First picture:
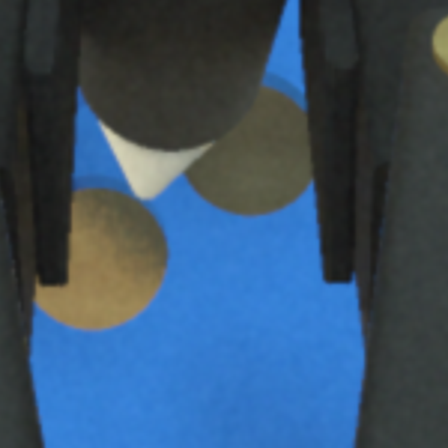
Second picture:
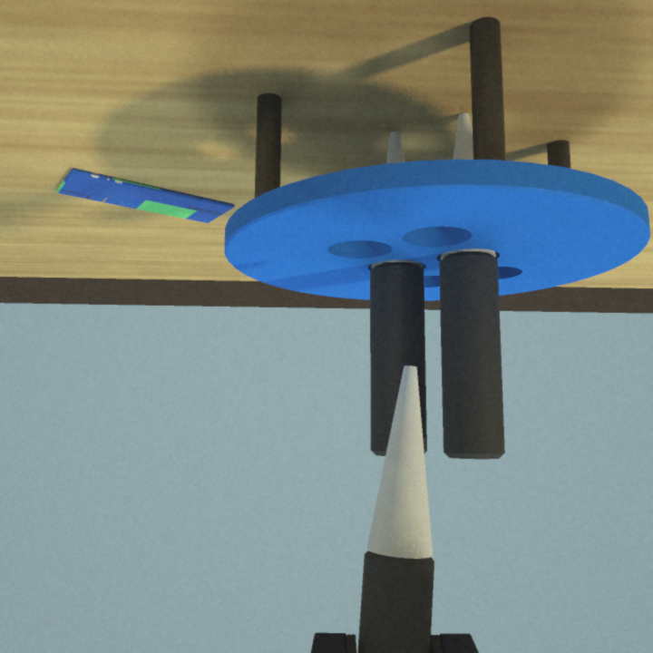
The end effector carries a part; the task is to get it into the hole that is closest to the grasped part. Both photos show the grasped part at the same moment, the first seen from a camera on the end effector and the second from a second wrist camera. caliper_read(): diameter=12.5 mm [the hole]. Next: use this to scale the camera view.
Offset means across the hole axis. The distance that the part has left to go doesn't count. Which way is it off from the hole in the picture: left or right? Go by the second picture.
Left
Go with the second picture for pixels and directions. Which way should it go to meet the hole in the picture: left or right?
Right
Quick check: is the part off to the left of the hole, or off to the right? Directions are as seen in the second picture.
It's off to the left.
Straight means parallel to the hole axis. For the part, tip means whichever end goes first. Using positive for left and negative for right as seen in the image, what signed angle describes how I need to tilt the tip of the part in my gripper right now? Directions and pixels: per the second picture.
4°
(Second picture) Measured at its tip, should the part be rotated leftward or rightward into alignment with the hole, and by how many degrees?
Leftward, 4°
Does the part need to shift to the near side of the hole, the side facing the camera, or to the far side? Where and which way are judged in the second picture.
far
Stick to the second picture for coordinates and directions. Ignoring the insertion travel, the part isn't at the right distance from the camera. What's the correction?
Move it farther from the camera.
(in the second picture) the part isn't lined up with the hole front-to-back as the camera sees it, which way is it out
forward, toward the camera
